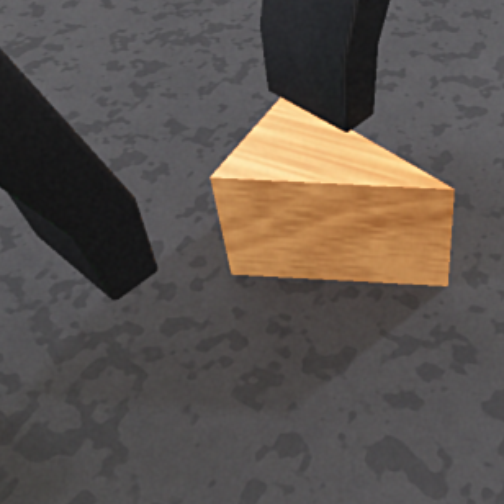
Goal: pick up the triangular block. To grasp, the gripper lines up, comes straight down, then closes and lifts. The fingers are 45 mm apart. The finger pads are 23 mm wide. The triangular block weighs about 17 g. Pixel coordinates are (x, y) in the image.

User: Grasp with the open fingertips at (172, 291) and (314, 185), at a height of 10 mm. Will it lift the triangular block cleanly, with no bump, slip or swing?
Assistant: No.
